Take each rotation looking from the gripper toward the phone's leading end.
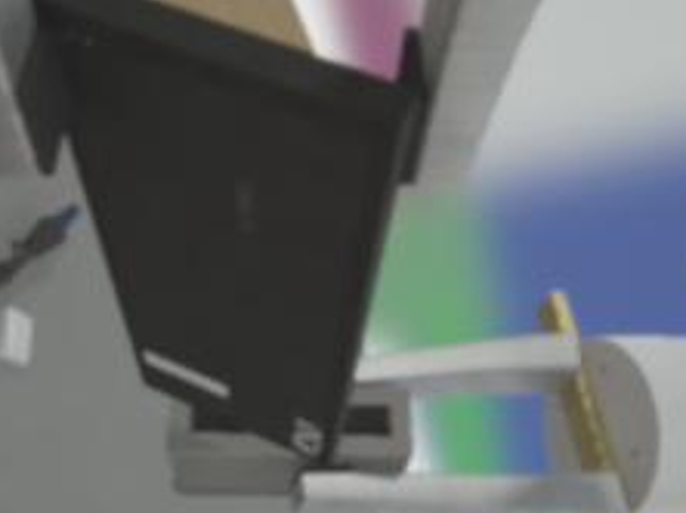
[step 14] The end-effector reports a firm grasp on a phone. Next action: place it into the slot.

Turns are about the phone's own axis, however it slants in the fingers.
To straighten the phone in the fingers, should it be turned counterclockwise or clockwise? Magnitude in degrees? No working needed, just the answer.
25° counterclockwise
